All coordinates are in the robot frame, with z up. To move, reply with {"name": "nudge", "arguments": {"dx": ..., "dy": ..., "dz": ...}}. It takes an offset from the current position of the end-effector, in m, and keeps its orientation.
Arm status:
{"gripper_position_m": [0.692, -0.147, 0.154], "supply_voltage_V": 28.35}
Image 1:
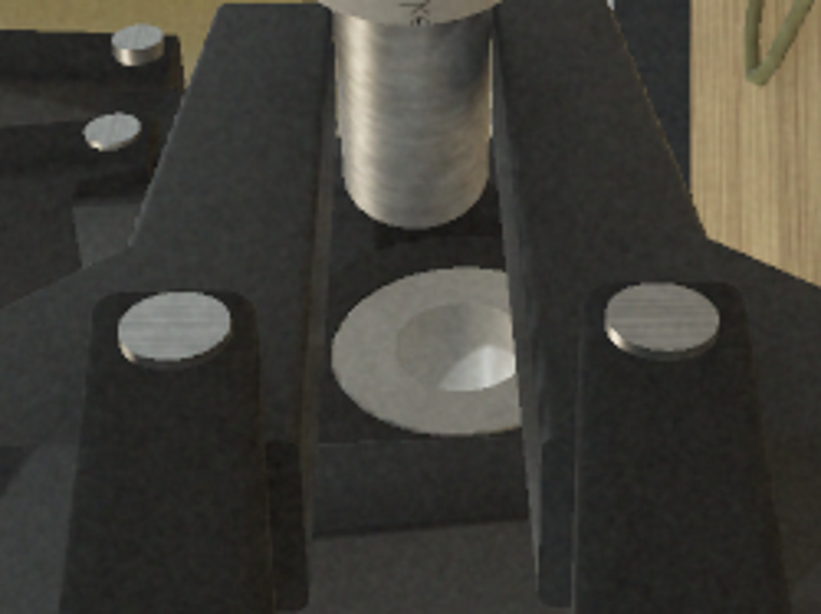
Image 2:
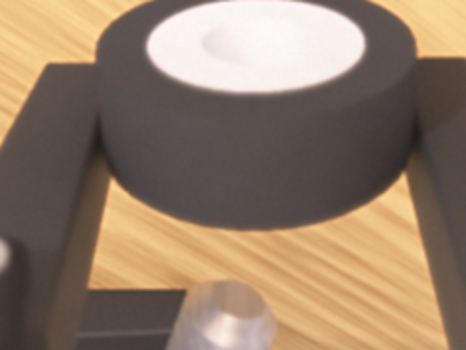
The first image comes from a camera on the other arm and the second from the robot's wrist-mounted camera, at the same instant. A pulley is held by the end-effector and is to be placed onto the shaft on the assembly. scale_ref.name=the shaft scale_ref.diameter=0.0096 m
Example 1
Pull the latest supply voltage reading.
28.35 V

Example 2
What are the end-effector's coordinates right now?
[0.692, -0.147, 0.154]
